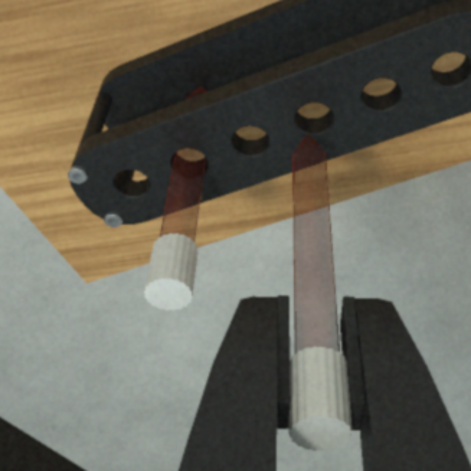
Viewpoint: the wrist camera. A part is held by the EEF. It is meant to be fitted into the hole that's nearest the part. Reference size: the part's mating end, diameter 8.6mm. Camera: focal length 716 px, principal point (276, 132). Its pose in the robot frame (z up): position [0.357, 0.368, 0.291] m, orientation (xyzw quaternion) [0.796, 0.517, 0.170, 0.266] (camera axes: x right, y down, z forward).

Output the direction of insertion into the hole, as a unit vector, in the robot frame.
[0.00, 0.00, -1.00]

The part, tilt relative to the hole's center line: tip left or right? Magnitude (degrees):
0 deg

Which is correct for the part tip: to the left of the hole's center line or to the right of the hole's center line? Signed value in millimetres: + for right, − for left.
-2

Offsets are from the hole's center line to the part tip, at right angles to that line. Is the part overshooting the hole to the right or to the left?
left

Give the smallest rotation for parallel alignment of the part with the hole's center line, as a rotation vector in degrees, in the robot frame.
[0, 0, 0]

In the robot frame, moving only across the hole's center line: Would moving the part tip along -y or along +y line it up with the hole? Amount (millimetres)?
+y, 3 mm

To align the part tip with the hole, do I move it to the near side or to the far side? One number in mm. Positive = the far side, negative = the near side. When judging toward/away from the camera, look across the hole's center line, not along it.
-5

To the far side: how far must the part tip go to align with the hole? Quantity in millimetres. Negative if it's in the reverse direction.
-5

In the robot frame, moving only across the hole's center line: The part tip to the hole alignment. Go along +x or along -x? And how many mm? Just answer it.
-x, 4 mm

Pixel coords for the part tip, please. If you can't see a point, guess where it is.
(308, 138)

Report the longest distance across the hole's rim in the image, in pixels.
37 px

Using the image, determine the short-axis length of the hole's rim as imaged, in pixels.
30 px

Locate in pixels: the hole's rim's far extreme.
(315, 134)

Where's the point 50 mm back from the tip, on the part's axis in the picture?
(314, 286)

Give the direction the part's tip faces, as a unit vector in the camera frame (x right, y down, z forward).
[0.01, -0.60, 0.80]

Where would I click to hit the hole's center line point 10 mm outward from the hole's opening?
(315, 142)

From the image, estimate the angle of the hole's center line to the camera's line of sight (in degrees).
36 deg

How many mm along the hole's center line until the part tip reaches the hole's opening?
2 mm

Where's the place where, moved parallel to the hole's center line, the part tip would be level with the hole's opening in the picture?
(308, 133)

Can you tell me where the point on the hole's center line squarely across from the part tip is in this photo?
(314, 124)

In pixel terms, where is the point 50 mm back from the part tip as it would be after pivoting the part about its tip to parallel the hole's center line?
(315, 286)
